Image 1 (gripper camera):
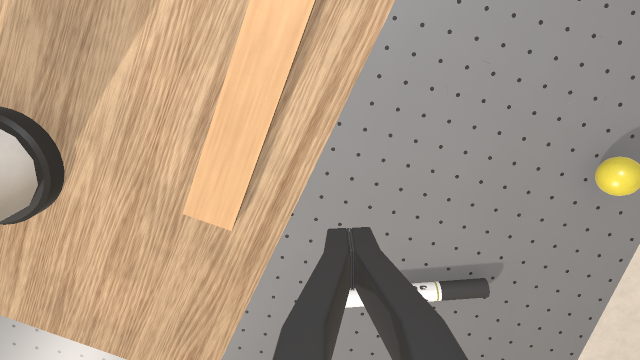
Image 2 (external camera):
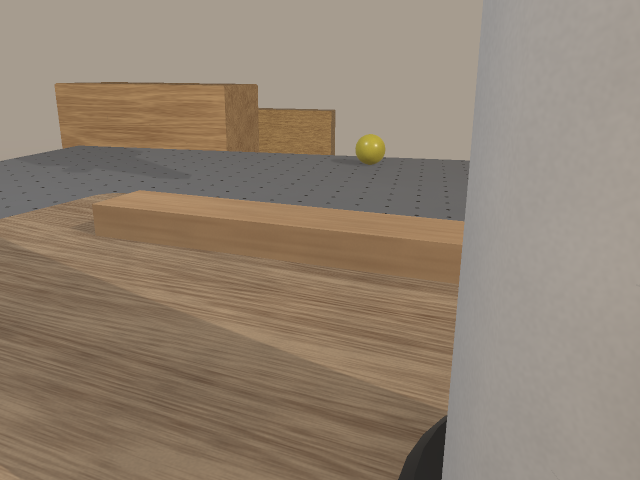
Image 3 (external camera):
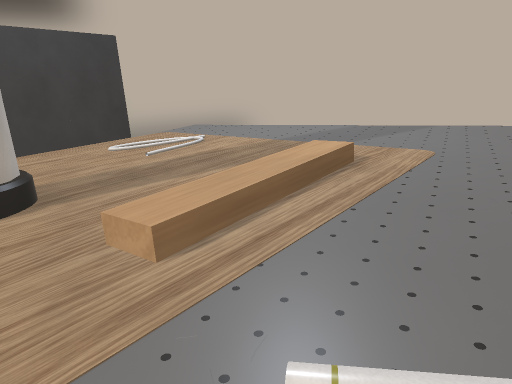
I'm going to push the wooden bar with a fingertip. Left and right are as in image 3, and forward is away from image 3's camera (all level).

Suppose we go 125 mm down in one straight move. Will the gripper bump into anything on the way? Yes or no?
No
